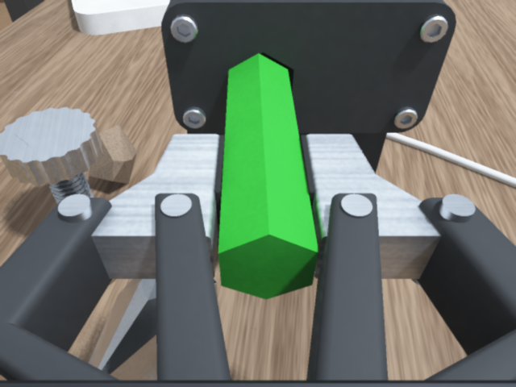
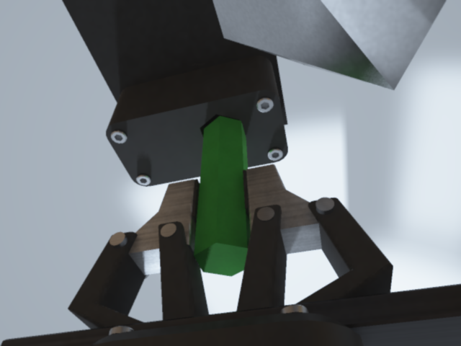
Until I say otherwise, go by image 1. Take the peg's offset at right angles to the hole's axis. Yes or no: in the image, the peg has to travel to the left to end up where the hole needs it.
No

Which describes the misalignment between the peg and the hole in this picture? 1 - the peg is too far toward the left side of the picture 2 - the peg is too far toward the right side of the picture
1
